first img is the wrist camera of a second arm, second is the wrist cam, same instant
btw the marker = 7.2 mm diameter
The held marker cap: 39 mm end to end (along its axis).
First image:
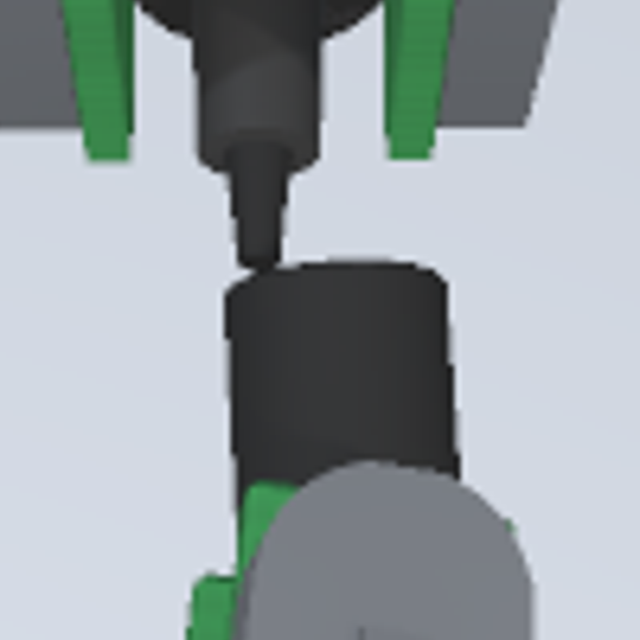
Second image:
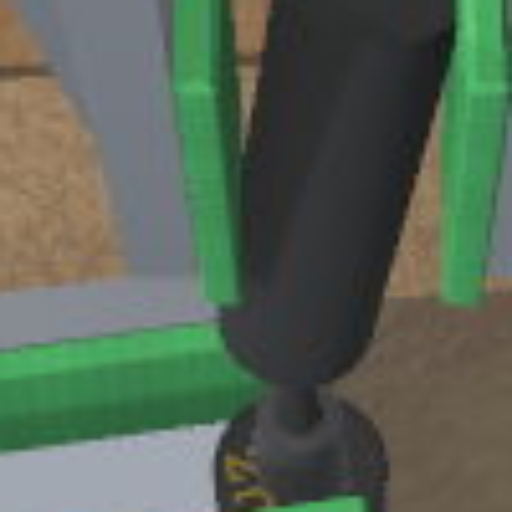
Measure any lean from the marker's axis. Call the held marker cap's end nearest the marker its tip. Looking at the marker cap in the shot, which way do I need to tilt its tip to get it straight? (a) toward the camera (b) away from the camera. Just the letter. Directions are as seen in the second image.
b
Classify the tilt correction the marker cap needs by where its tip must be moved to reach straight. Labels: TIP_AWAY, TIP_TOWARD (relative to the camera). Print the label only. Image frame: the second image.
TIP_AWAY
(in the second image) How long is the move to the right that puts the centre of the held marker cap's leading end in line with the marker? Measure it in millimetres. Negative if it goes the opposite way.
0
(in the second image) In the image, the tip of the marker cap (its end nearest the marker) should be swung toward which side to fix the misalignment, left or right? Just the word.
right
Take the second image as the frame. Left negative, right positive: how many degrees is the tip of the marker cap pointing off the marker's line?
-8.2°
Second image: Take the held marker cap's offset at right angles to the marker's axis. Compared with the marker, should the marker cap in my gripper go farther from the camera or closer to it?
It should go closer to the camera.
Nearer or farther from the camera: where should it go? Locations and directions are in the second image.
nearer
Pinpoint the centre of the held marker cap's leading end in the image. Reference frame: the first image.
(334, 285)
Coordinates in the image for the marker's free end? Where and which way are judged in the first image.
(258, 263)
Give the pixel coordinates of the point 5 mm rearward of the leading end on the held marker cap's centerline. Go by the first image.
(340, 380)
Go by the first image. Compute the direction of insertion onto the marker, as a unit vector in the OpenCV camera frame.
[0.00, -0.92, 0.40]
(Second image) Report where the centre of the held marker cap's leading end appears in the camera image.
(294, 322)
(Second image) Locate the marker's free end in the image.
(296, 377)
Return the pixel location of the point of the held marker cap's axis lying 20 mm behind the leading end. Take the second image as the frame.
(331, 160)
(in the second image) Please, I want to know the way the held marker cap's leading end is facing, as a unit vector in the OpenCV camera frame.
[-0.13, 0.56, 0.82]
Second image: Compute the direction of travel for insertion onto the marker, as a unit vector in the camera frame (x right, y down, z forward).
[0.01, 0.49, 0.87]
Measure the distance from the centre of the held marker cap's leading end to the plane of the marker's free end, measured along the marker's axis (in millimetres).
1 mm
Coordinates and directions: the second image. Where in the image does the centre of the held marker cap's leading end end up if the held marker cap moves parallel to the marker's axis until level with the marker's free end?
(294, 329)
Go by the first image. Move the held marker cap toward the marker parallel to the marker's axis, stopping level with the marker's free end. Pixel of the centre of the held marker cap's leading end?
(334, 266)
